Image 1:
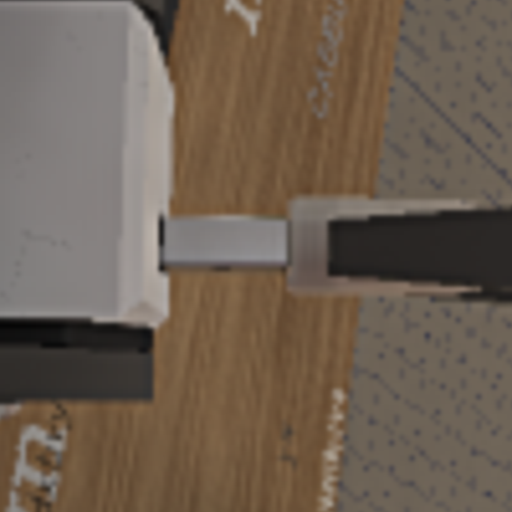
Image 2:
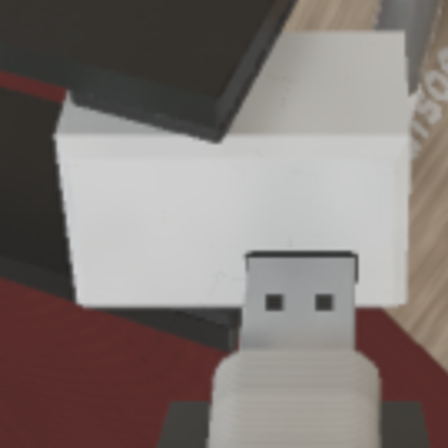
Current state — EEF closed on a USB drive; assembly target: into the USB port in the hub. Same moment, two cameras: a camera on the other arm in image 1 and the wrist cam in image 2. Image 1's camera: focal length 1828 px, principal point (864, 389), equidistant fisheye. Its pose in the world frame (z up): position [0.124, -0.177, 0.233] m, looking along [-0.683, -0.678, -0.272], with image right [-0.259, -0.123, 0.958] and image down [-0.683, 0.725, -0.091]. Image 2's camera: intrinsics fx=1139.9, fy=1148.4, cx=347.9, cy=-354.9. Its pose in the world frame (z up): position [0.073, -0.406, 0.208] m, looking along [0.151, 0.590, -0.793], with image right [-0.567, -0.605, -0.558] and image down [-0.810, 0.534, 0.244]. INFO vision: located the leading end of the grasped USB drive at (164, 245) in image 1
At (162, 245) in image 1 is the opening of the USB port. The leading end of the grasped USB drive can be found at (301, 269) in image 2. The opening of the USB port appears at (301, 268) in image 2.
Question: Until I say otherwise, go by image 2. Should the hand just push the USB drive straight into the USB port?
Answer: Yes. It's lined up and straight, so slide it straight in.
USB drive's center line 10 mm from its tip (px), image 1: (267, 246)
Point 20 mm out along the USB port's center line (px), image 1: (369, 247)
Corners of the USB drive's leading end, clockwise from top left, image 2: (247, 255), (355, 255), (355, 283), (249, 283)
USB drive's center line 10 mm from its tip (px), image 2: (298, 355)
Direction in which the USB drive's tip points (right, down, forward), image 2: [0.00, -0.40, 0.92]
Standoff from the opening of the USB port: 0.2 mm
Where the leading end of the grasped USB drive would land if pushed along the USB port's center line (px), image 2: (301, 268)
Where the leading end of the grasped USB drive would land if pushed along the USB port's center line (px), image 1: (162, 245)
